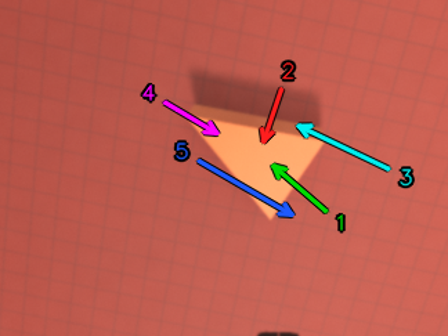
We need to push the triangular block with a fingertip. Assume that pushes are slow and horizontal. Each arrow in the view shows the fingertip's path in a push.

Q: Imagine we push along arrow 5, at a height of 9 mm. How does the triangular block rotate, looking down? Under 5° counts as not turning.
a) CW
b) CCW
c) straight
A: b
